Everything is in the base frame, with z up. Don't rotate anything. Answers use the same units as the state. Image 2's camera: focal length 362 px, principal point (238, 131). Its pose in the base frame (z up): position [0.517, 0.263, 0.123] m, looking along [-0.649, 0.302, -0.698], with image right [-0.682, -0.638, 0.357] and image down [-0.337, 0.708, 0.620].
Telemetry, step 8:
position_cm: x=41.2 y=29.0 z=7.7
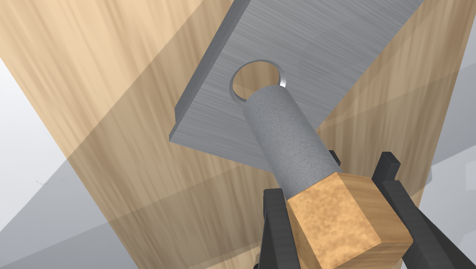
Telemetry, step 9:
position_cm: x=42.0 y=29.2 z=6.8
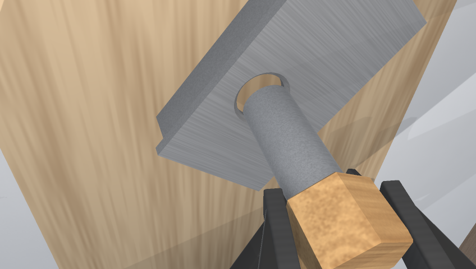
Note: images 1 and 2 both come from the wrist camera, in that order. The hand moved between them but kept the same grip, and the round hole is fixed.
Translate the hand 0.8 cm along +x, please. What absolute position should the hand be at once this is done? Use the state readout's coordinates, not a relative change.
x=42.8 y=29.2 z=6.8
